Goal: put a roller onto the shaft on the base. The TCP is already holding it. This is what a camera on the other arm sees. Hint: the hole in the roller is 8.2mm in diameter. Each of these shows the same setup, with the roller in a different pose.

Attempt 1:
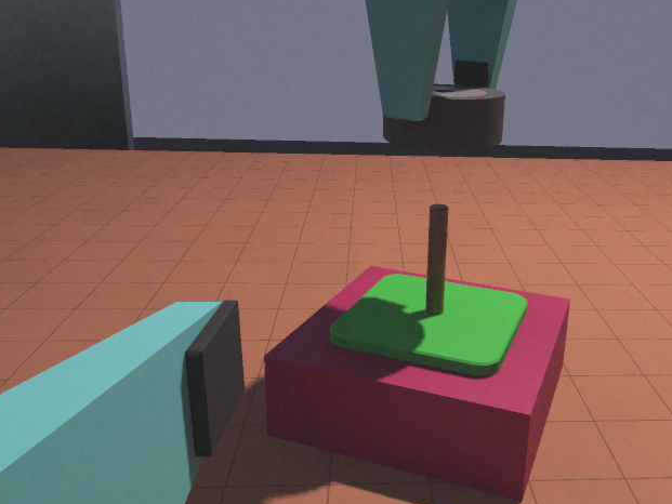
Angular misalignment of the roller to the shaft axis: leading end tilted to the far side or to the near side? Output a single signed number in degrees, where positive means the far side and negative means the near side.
0
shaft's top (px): (439, 206)
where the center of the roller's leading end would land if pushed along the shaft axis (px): (439, 206)
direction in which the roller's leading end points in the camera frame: [-0.04, 0.95, 0.30]

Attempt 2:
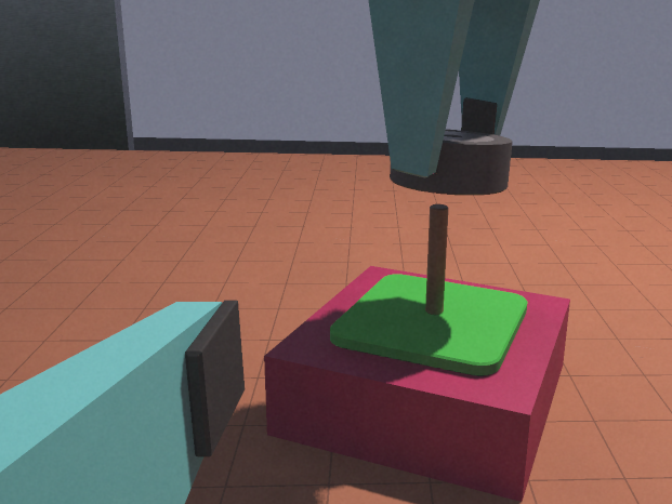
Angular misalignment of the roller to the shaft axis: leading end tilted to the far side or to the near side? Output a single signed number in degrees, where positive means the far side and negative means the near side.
-4
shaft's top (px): (439, 206)
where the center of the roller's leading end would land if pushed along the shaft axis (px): (447, 208)
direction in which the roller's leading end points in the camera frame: [-0.07, 0.97, 0.23]

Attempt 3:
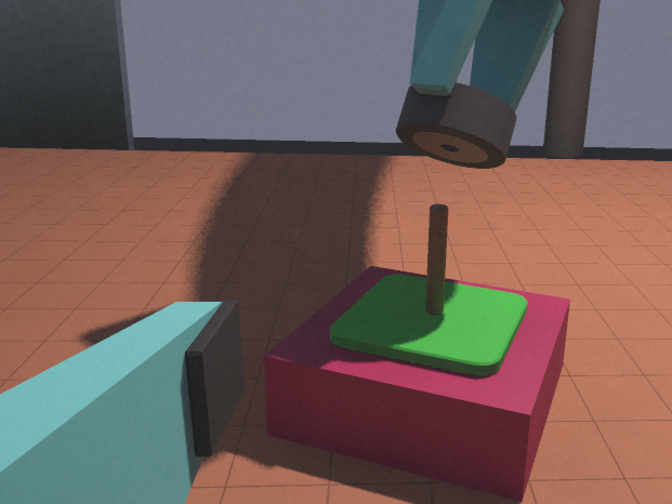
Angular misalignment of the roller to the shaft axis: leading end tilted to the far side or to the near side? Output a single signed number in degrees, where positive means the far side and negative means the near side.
-29
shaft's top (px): (439, 206)
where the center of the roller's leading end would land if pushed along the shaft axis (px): (447, 199)
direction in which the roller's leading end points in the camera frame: [-0.27, 0.94, -0.19]

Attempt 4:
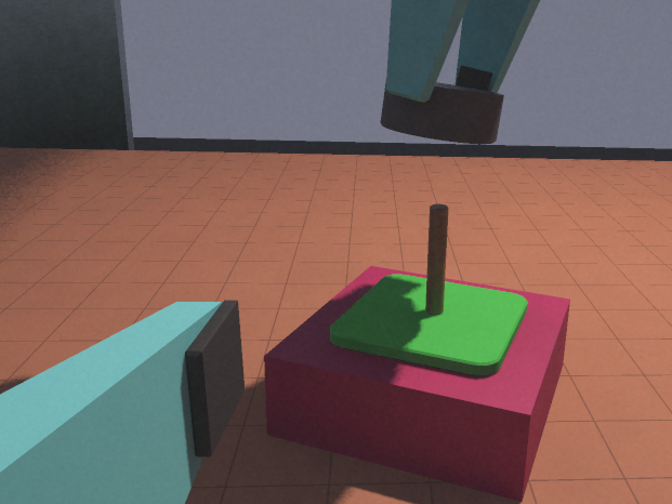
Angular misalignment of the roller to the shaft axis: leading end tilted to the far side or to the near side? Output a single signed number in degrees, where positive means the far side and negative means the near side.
-4
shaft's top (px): (439, 206)
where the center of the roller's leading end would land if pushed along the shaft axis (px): (435, 202)
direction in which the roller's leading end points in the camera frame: [-0.15, 0.96, 0.23]

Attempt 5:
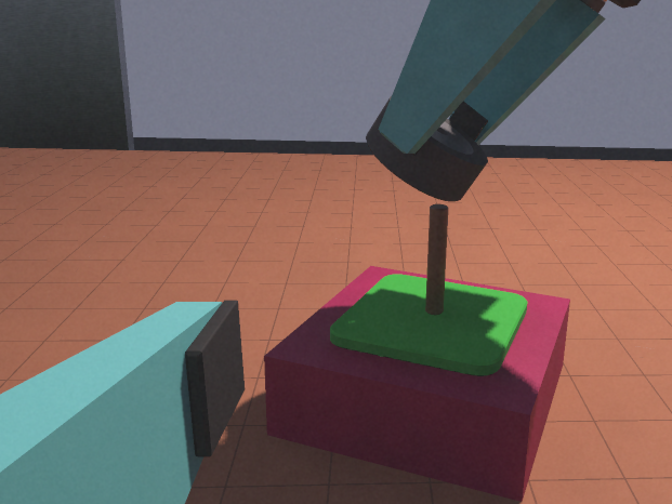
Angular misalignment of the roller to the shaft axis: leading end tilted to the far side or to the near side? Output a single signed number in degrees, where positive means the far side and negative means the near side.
+7
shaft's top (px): (439, 206)
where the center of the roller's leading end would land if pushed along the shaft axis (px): (413, 200)
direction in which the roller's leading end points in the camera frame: [-0.54, 0.77, 0.35]

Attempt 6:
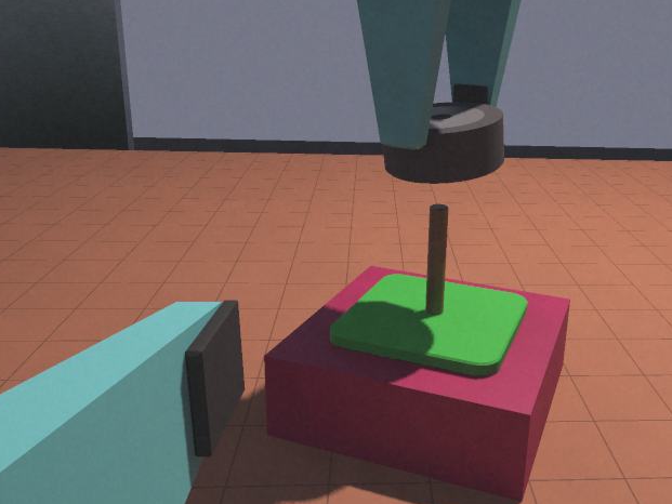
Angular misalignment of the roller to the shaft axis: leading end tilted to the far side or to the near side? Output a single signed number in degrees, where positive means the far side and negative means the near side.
+5
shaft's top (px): (439, 206)
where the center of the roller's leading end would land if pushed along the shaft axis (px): (442, 209)
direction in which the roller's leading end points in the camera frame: [0.07, 0.92, 0.39]
